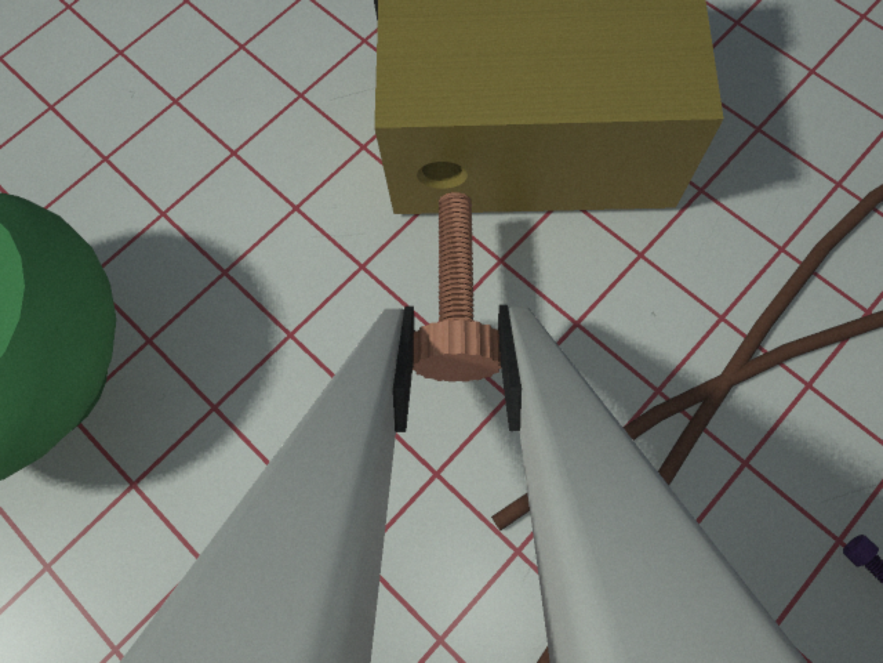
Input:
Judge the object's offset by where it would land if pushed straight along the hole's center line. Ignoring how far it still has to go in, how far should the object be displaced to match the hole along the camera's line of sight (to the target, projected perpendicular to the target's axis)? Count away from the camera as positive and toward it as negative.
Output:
-1.8 mm
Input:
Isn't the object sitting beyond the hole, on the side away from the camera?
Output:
Yes
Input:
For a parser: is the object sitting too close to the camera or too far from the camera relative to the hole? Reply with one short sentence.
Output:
It is too far from the camera.
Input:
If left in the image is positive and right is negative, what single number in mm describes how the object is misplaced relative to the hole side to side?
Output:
-3.0 mm
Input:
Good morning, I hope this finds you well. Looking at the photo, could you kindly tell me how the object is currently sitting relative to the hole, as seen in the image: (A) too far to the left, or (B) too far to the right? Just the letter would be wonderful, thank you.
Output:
B
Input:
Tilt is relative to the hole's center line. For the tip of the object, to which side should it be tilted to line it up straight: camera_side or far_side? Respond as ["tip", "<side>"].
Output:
["tip", "camera_side"]
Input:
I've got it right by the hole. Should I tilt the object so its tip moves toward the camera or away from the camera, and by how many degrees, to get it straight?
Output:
Tip toward the camera, 3°
